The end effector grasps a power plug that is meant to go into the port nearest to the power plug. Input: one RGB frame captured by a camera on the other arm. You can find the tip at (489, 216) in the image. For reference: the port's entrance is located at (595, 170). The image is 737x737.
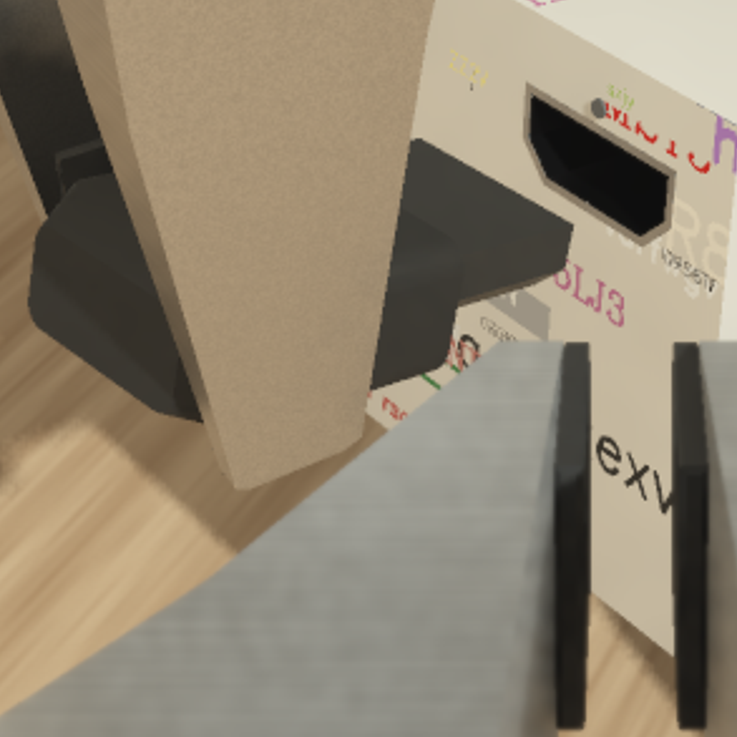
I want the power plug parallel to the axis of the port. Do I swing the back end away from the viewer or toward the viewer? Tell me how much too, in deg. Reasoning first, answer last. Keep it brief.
Tip at (489, 216)
30 mm back along its center line: (249, 279)
If it were straight, that would be at (220, 304)
The difference has a component of 29.8 px toward the viewer
At about 5.31 px/mm, that's 29.8 / 5.31 = 5.6 mm
Its back end leans asin(5.6 / 30) = 11° that way, so its tip points away from the viewer
Answer: 11° away
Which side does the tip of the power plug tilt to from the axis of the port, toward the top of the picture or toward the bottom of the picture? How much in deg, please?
2° down
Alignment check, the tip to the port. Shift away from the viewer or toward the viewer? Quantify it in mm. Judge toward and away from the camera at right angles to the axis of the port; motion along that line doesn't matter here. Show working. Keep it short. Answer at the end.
Tip at (489, 216), port at (595, 170)
Gap along the axis ≈ 14.4 mm
Pushed straight in, it lands at (605, 178)
Its miss has a component of 6.7 px toward the viewer
Scale that way ≈ 5.94 px/mm
Offset = 6.7 / 5.94 = 1.1 mm
Answer: 1.1 mm away
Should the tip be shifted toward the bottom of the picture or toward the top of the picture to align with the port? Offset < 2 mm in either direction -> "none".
none
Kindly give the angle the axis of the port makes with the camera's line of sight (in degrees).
54
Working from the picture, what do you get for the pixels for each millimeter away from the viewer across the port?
5.9
